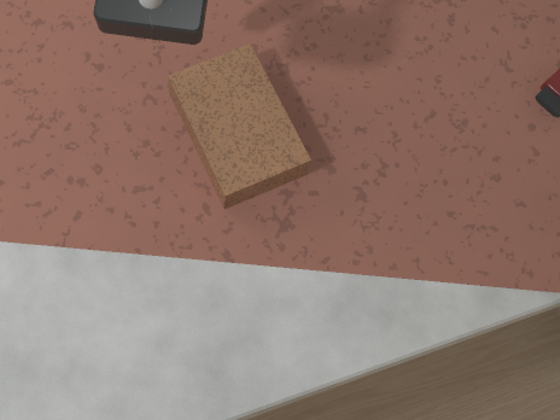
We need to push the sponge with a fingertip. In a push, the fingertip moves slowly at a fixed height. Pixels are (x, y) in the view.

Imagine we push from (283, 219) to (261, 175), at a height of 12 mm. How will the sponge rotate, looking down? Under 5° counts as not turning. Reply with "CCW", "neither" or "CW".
neither
